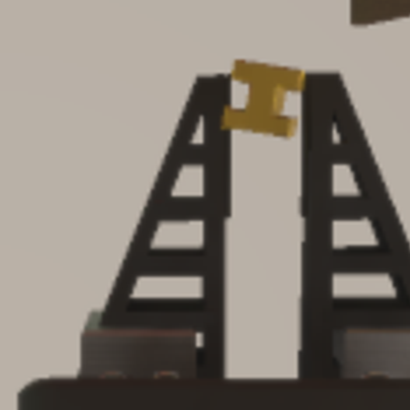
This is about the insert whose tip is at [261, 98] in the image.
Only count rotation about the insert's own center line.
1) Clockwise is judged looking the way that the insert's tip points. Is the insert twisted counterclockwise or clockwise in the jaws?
counterclockwise
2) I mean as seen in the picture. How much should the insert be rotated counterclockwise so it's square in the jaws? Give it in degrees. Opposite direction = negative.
10
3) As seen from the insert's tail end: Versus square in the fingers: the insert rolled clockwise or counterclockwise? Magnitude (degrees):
counterclockwise, 10°
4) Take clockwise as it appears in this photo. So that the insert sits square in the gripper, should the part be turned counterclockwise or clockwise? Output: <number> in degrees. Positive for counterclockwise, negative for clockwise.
10
